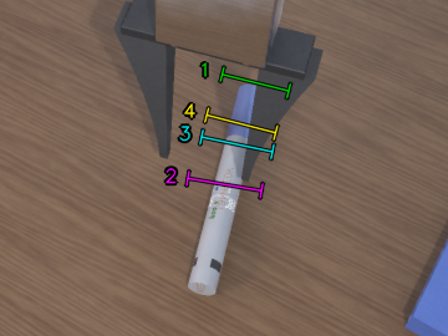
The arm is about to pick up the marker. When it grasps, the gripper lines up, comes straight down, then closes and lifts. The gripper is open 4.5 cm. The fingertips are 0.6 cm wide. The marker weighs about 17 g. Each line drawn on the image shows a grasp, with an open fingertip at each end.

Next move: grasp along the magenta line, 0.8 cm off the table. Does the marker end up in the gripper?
Yes
